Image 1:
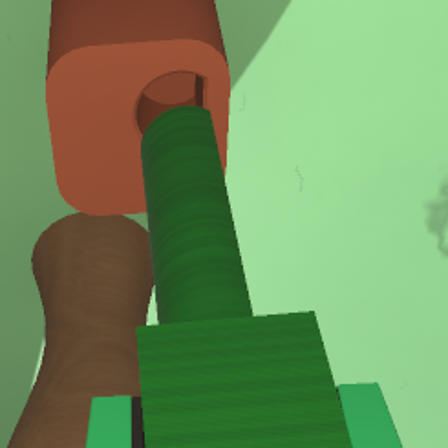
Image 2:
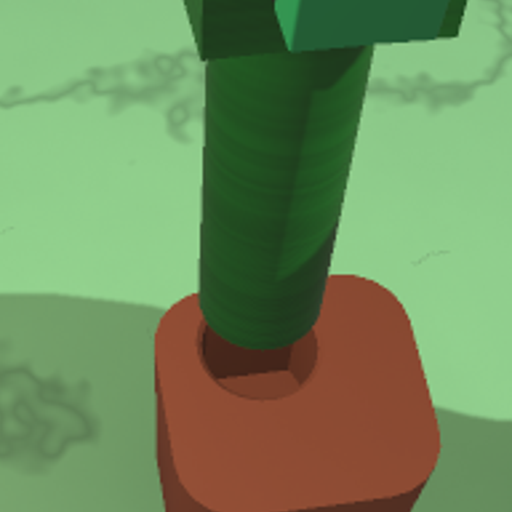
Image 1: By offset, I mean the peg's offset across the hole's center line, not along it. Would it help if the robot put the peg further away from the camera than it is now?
Yes
